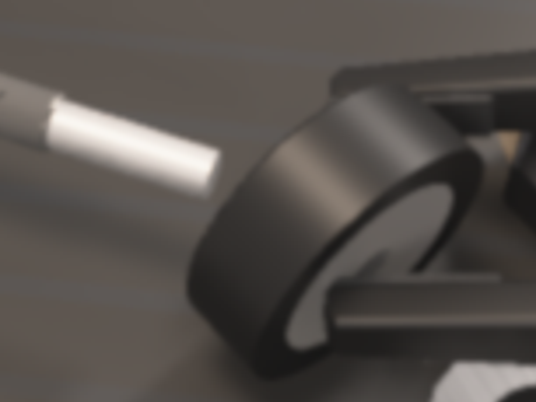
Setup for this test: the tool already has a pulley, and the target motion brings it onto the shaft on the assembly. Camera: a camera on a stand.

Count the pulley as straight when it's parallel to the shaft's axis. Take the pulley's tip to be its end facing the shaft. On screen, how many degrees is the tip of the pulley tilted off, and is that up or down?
25°, up

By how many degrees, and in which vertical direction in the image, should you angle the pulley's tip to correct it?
25° down

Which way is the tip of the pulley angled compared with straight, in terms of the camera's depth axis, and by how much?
Away from the camera, 14°

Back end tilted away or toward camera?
toward

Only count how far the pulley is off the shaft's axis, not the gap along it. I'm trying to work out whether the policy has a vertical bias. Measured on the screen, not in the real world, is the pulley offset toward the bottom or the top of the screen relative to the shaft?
Top

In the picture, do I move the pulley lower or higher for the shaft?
Move it lower in the picture.

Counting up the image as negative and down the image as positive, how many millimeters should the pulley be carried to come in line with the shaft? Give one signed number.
+1.1 mm
